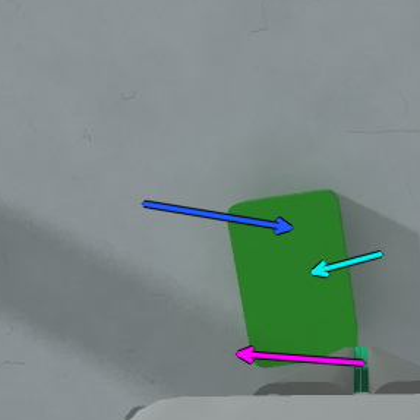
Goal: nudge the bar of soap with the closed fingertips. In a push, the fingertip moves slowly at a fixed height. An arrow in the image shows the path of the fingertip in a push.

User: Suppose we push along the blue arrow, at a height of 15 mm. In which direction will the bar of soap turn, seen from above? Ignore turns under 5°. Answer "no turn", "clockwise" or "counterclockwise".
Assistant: clockwise
